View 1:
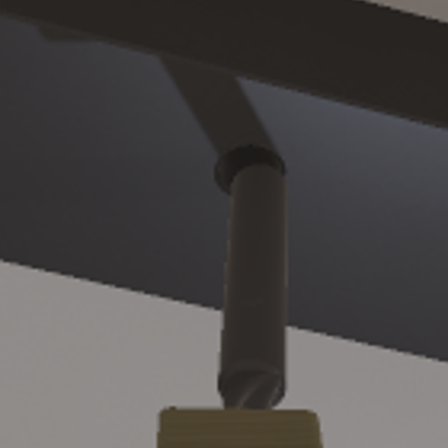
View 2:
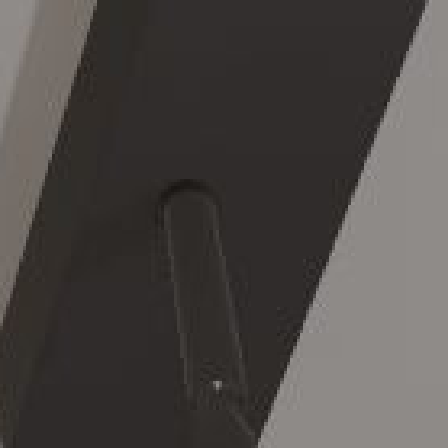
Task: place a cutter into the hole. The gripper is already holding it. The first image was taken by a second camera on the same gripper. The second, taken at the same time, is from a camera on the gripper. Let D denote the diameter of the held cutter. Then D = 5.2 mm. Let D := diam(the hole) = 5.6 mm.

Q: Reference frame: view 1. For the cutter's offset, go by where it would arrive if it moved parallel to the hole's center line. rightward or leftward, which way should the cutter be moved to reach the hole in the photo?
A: leftward

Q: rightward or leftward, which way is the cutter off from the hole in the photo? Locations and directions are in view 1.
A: rightward

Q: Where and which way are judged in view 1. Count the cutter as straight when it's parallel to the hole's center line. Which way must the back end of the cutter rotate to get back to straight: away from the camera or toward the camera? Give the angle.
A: Away from the camera, 7°

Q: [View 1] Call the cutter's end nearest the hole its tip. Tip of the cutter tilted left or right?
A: Right

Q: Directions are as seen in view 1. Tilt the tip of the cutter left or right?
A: Left

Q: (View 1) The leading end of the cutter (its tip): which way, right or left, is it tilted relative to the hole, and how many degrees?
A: Right, 3°
